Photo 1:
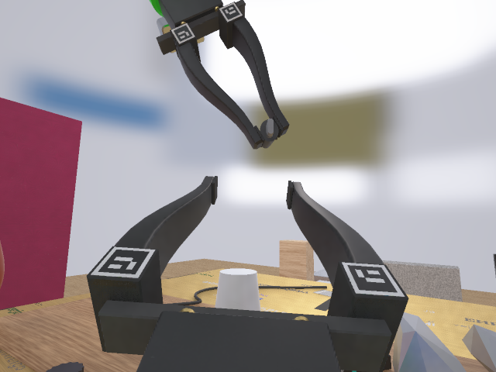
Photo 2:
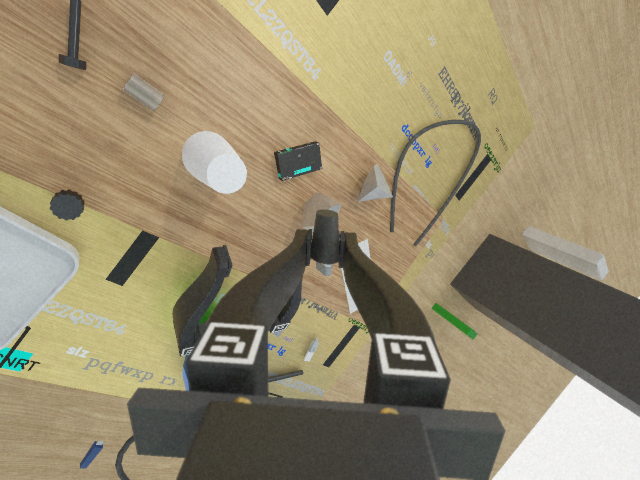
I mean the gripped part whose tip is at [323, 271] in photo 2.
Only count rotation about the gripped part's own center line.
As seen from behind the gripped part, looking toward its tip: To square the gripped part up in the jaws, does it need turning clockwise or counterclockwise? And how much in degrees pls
clockwise, 31°
